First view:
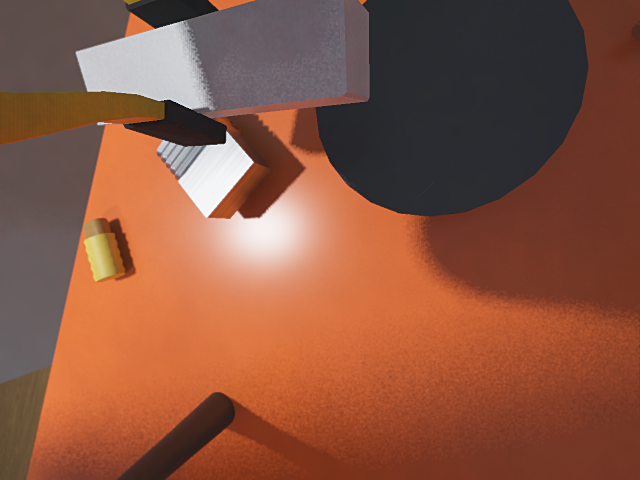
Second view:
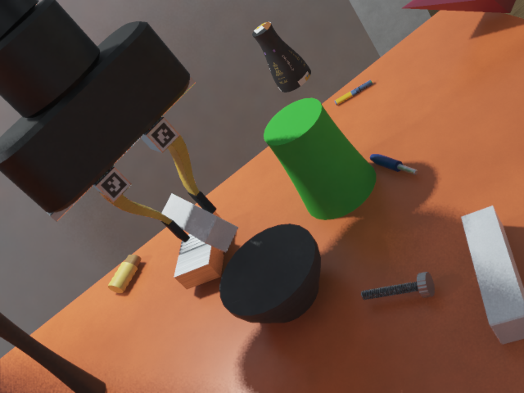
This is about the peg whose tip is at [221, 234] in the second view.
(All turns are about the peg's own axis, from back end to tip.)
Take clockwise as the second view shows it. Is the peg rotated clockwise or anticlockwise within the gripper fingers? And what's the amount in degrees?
18.3 deg anticlockwise
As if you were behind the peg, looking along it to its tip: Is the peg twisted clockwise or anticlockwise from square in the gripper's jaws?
clockwise
